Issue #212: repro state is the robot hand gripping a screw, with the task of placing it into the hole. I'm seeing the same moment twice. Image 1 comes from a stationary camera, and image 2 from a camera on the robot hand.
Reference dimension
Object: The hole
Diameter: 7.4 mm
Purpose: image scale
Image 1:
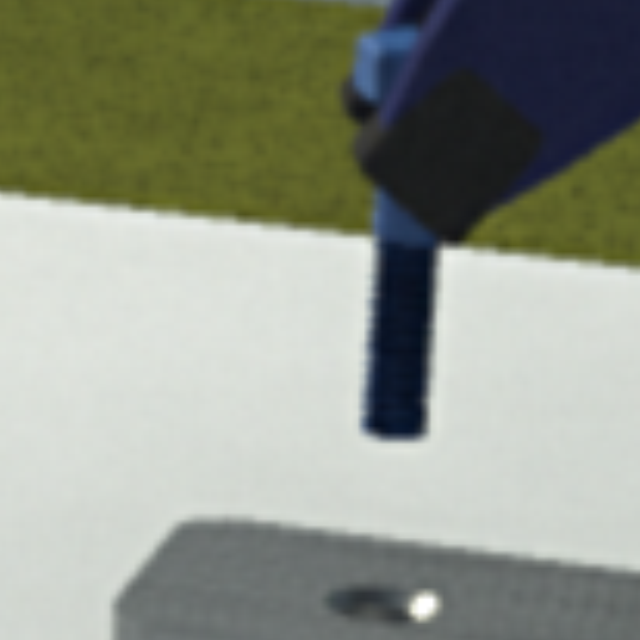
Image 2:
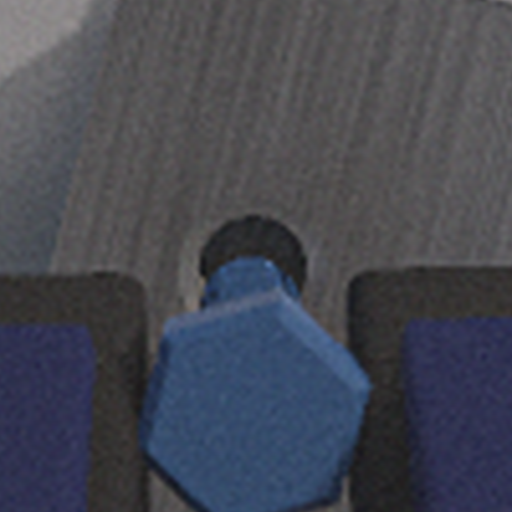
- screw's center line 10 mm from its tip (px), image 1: (401, 319)
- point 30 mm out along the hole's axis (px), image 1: (406, 268)
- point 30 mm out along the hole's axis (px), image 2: (256, 347)
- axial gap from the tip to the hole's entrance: 15.6 mm
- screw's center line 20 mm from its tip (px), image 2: (250, 365)
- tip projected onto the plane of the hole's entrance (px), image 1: (381, 605)
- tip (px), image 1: (393, 432)
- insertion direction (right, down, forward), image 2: [-0.01, -0.05, 1.00]

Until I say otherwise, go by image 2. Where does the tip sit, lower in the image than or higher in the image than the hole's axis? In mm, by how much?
0.1 mm higher
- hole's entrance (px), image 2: (253, 272)
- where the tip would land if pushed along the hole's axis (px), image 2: (248, 271)
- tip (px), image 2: (249, 305)

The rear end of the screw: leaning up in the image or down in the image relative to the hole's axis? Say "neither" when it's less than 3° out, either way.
neither

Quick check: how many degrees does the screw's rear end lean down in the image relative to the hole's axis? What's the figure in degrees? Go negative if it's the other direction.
0
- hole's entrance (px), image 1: (382, 604)
